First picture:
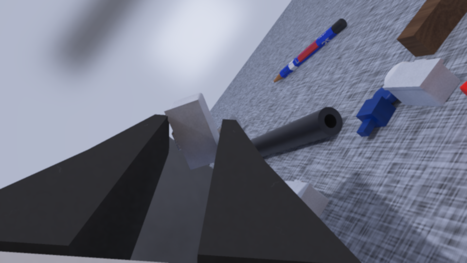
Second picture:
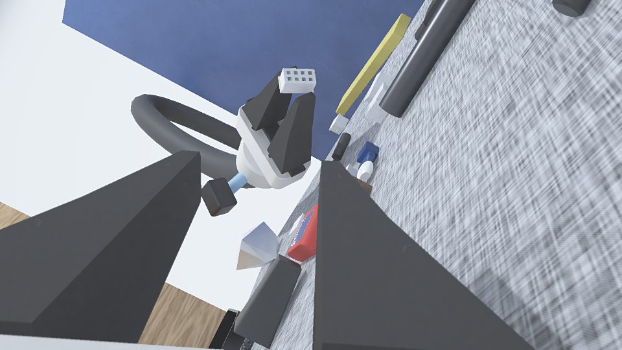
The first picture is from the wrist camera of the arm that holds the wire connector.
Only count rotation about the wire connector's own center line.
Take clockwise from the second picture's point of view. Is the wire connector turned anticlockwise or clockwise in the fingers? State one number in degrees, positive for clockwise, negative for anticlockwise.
+24
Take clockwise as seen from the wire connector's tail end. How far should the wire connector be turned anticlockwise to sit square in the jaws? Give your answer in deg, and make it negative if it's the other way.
-24
